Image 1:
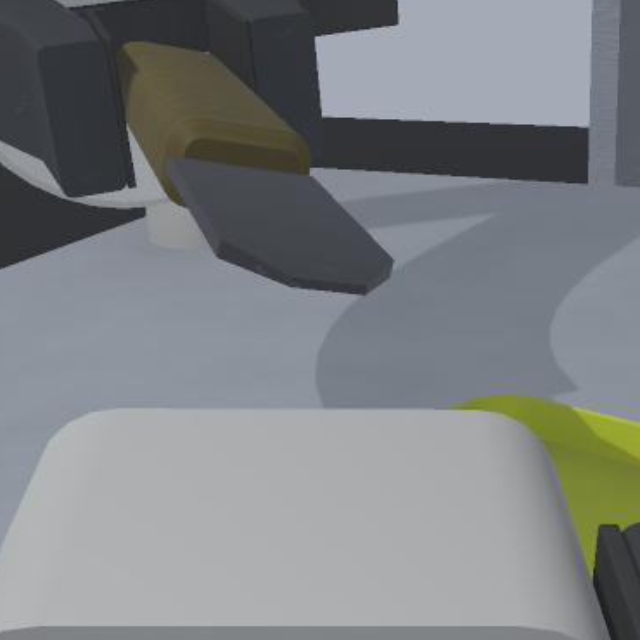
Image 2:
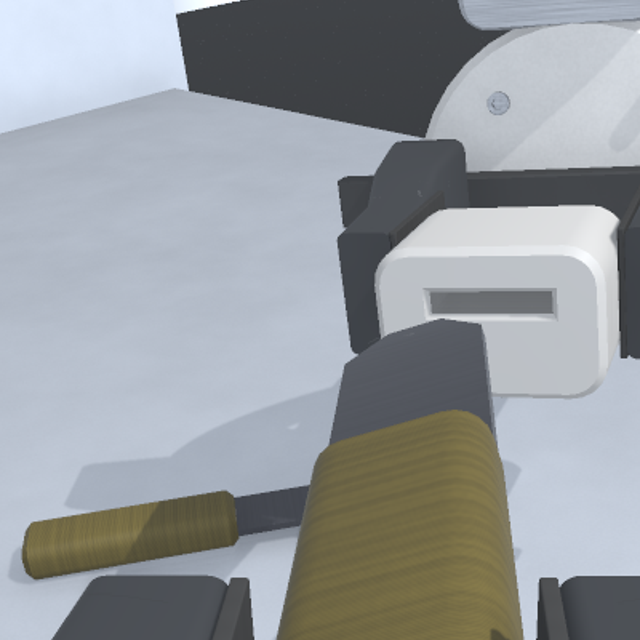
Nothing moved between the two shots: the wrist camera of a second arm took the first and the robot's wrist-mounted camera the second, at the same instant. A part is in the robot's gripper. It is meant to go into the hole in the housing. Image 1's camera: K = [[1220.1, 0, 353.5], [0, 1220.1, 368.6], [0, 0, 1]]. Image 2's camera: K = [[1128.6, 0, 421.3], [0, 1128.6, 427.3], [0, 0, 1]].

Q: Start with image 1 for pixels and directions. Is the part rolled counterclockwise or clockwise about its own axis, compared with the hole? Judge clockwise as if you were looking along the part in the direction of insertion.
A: counterclockwise

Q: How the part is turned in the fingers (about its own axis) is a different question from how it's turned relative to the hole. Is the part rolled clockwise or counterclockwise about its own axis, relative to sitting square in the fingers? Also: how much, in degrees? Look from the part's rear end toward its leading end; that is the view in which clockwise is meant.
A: counterclockwise, 17°

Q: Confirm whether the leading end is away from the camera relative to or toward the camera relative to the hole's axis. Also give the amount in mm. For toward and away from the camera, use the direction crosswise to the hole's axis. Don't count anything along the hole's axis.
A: toward, 6 mm

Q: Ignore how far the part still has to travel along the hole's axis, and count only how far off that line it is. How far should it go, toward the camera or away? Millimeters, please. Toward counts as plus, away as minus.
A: -6 mm

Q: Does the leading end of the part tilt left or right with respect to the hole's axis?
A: right

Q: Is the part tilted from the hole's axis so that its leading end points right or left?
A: right

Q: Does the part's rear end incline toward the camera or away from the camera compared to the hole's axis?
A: away

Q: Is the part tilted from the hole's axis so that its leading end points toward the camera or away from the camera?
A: toward

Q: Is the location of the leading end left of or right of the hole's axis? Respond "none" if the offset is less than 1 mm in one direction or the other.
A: right
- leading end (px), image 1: (329, 286)
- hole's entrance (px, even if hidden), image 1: (291, 510)
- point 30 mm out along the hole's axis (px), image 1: (302, 343)
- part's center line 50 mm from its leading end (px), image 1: (225, 153)
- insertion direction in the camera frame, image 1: [0.01, 0.43, -0.90]
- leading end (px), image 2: (415, 329)
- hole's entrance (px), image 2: (489, 304)
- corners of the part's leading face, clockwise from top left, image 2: (388, 334), (441, 318), (443, 324), (390, 340)
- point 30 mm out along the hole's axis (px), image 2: (436, 377)
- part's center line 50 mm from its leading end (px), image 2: (406, 515)
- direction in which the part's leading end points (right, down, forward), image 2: [0.01, -0.42, 0.91]
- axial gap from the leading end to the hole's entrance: 29 mm
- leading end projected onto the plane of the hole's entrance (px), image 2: (470, 265)
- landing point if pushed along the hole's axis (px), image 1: (326, 434)
